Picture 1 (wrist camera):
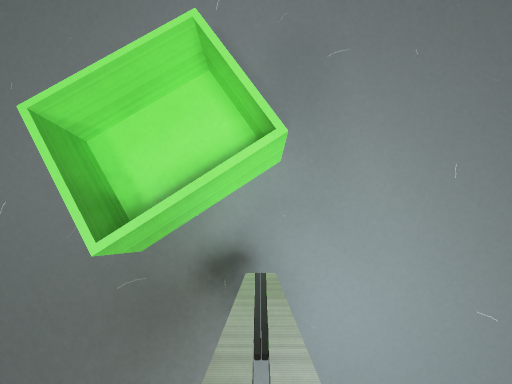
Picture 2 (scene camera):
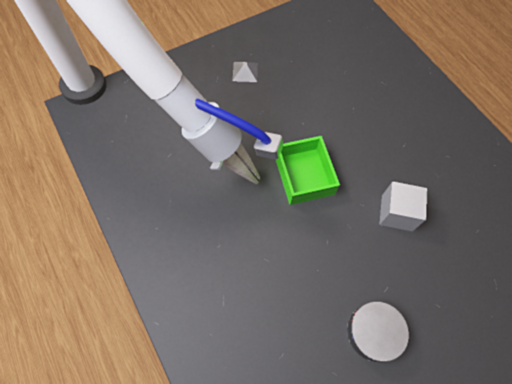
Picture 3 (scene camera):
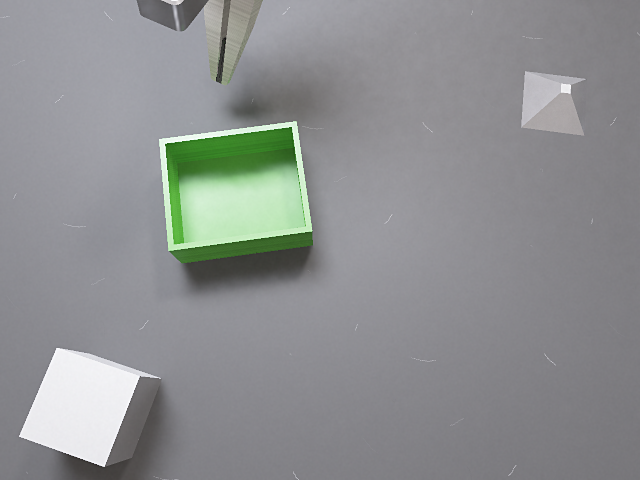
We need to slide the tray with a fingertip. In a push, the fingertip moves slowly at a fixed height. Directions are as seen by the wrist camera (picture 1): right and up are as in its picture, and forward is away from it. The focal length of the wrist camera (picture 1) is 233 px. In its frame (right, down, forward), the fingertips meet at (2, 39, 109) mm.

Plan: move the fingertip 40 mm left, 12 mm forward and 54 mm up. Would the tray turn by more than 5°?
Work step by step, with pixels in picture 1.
The push goes from (260, 275) to (182, 162).
In picture 1, it goes mostly up.
The center of mass is at (170, 141). Projected to the push's height, it's at (161, 131).
The push's line passes through the center of mass.
Pushing up, through the center of mass, slides it with almost no turn.
Answer: No.
